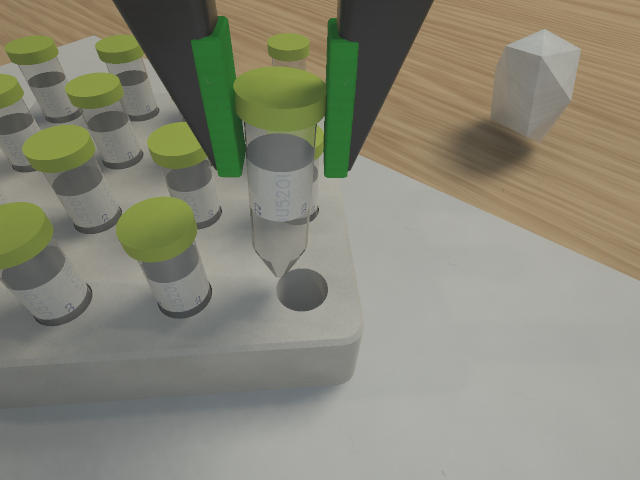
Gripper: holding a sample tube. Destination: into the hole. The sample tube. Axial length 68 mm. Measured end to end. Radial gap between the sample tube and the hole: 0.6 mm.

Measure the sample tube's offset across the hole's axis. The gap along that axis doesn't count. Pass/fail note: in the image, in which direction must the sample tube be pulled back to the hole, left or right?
Right

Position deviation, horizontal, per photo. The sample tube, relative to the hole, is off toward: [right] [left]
Left

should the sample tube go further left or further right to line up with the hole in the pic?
further right

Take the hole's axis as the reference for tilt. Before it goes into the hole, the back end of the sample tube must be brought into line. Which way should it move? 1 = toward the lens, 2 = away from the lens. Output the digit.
1

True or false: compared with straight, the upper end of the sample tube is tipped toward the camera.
False

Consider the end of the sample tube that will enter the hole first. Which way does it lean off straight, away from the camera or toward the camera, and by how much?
Toward the camera, 2°

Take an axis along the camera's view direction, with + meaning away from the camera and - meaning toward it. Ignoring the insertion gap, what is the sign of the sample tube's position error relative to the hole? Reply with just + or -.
+

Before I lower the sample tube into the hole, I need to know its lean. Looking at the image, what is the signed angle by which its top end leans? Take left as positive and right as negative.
-3°

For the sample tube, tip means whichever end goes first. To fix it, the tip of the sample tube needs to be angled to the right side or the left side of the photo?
It needs to be angled to the right side.

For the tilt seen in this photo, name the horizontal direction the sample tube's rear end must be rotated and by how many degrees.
Left, 3°
